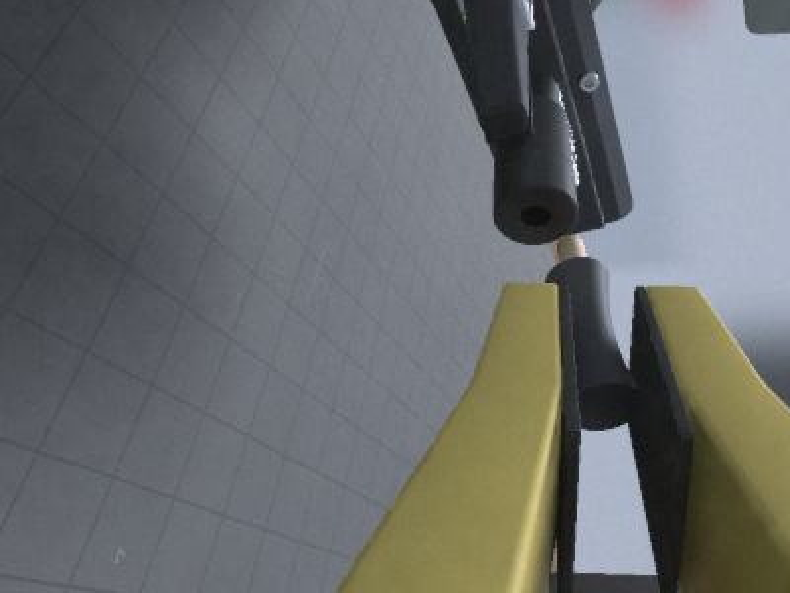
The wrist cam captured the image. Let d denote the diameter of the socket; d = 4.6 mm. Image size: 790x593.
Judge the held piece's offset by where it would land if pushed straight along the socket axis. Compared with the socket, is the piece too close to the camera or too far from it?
Too far
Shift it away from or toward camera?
Toward
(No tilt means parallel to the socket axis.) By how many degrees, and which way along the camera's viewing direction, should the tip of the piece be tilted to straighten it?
4° toward the camera
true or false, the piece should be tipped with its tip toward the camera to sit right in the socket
true
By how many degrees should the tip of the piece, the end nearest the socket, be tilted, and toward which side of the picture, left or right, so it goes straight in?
5° to the right
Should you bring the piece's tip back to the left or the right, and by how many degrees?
The right, 5°
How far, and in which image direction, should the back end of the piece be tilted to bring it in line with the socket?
5° to the left
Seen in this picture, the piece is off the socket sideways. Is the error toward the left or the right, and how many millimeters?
Toward the right, 5.0 mm
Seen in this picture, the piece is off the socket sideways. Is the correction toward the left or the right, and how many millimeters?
Toward the left, 5.0 mm
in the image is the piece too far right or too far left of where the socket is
too far right
